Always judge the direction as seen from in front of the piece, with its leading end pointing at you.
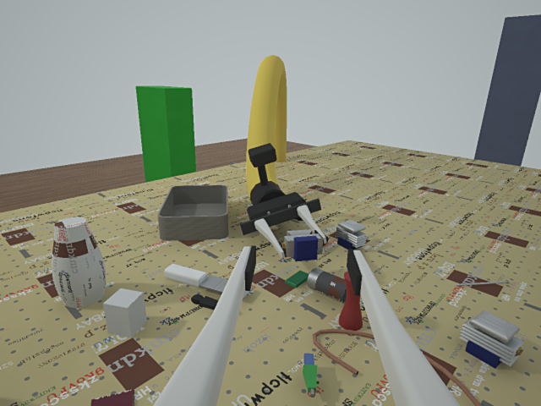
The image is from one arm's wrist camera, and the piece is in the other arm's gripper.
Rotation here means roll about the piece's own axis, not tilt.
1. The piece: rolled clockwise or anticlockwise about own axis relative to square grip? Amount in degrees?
clockwise, 15°
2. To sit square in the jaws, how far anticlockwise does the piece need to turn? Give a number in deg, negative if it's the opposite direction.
15
